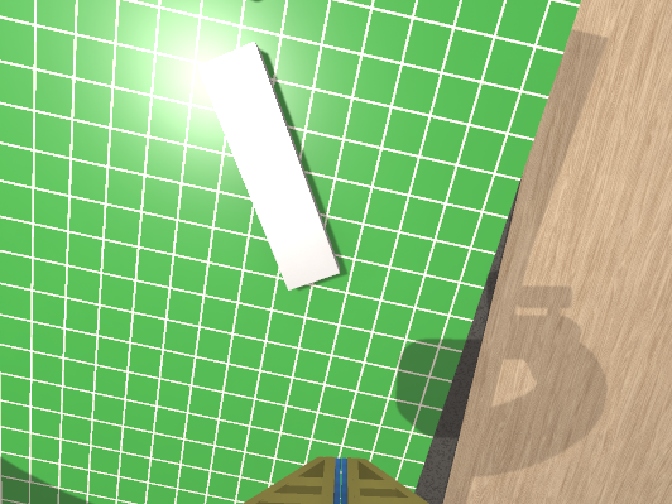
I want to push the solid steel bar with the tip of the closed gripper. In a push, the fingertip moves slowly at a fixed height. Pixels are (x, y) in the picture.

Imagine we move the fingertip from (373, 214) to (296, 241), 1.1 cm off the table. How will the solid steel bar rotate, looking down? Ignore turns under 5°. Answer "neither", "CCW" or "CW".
CW

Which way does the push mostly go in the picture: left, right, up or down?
left
